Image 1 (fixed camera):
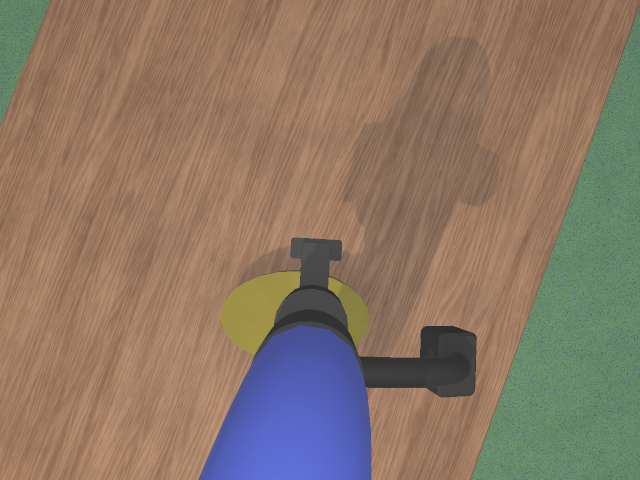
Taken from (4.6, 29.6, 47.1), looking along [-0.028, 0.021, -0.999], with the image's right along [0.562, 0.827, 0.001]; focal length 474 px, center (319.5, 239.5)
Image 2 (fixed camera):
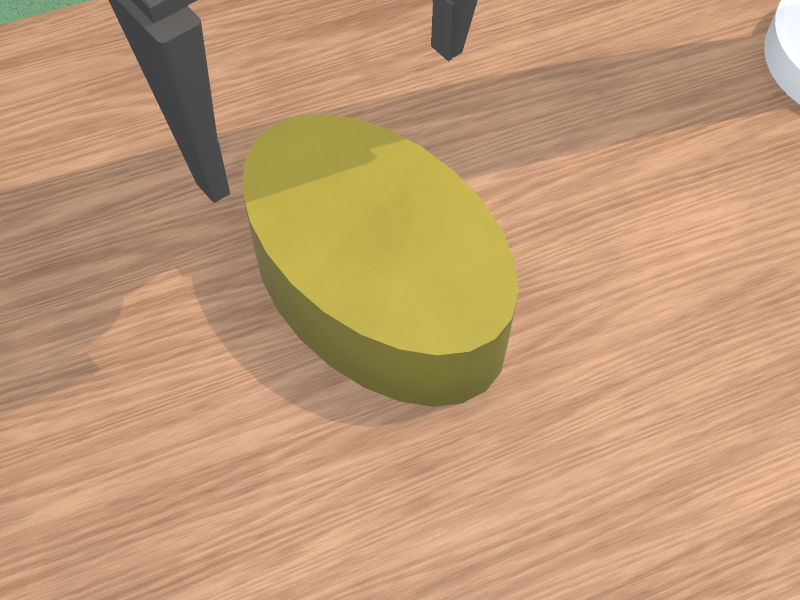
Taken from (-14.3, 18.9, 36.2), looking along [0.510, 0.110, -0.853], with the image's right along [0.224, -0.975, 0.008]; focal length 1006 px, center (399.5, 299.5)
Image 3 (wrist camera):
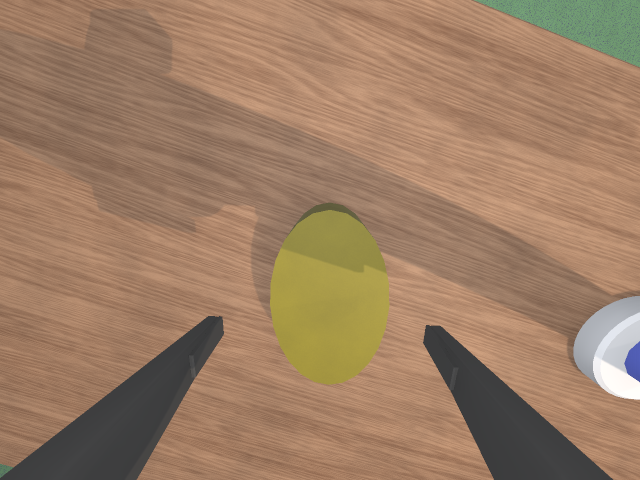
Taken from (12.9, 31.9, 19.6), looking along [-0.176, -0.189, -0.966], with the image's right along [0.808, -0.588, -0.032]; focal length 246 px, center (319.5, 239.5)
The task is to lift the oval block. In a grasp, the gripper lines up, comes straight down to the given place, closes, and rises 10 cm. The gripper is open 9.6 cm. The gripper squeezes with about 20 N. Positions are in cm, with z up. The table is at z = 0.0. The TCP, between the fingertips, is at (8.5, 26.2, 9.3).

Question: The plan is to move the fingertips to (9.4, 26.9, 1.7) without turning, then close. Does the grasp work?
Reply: Yes.
